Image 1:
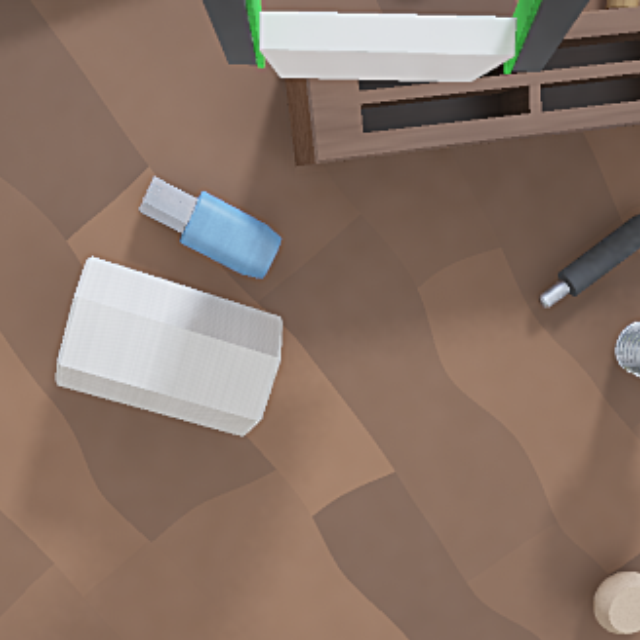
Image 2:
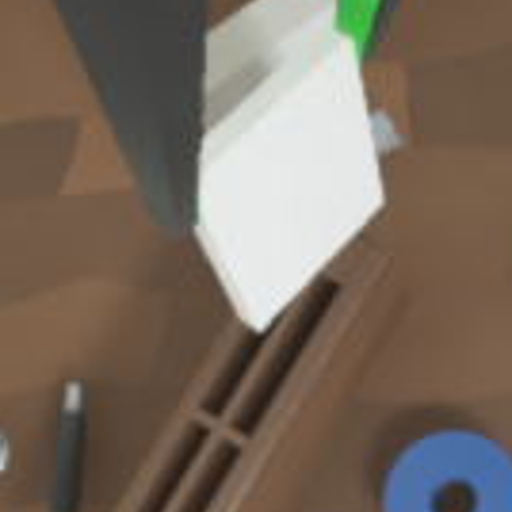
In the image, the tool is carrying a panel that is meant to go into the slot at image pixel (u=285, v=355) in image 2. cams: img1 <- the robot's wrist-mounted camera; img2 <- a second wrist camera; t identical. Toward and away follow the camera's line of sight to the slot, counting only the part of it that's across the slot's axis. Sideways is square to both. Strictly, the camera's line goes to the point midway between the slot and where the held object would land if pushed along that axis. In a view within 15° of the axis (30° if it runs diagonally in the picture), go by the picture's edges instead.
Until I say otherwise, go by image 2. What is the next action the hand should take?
Swing the panel's tail end 6 deg to the left and 10 deg toward the bottom of the picture, pivoting on its leading end. Roll it 8 deg anticlockwise, as seen from its tail end. Move the panel 13.7 mm to the left and 20.0 mm toward the bottom of the picture. Then push it straight in.
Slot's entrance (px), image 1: (444, 66)
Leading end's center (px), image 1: (375, 65)
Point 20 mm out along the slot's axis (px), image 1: (467, 57)
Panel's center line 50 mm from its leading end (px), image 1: (384, 42)
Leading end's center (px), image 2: (313, 258)
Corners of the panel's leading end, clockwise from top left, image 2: (364, 190), (383, 202), (259, 332), (240, 318)
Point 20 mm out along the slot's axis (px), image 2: (262, 334)
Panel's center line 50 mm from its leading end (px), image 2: (274, 140)
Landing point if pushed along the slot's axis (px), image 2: (331, 282)
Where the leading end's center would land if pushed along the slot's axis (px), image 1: (360, 74)
